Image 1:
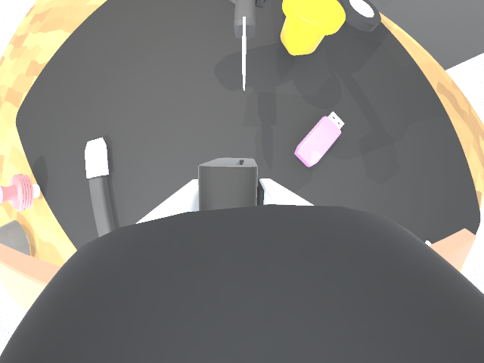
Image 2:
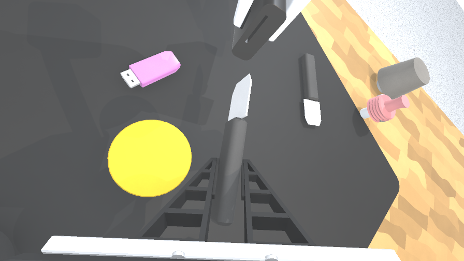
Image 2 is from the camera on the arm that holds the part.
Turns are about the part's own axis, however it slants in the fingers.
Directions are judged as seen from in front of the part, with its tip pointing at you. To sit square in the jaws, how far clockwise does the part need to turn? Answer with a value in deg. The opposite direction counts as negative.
27

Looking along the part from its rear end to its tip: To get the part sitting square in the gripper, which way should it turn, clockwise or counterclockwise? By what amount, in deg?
Counterclockwise, 27°
